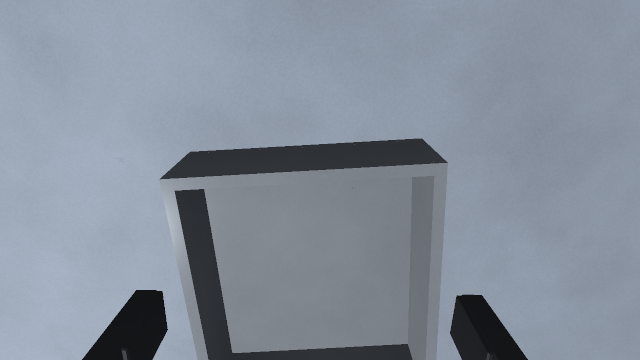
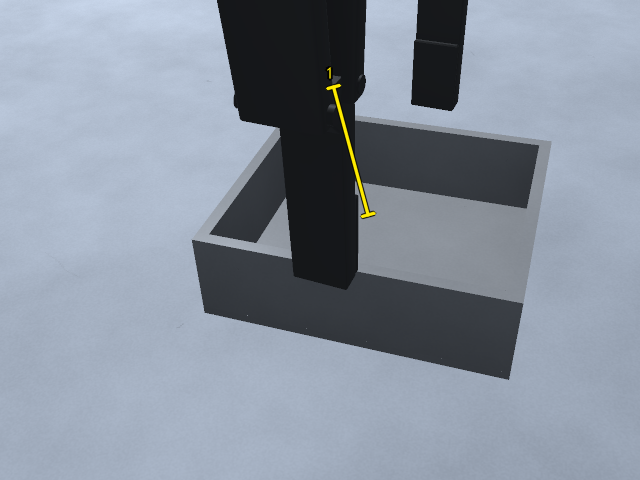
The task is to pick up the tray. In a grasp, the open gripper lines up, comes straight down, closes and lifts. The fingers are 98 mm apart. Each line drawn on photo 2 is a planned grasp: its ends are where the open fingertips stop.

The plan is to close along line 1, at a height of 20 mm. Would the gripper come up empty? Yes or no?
No
